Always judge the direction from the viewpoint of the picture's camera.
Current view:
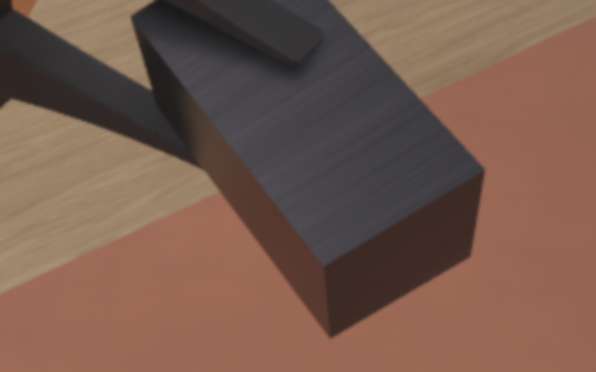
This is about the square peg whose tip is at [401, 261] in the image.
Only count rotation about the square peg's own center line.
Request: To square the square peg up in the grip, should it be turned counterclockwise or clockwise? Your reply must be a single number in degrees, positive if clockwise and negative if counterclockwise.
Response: 16
